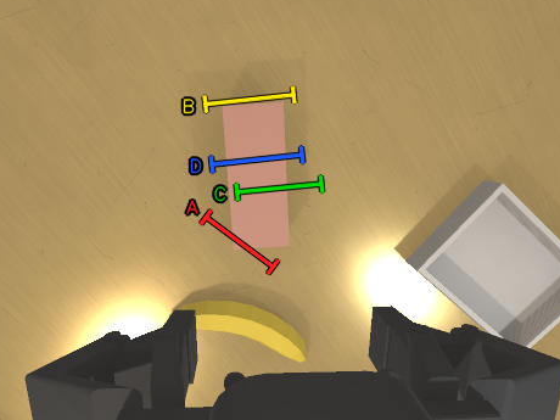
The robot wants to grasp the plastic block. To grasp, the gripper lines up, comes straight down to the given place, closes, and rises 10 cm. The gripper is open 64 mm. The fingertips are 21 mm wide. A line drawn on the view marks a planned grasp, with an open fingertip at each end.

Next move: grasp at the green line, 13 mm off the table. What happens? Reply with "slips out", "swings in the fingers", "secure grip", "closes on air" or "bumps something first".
bumps something first
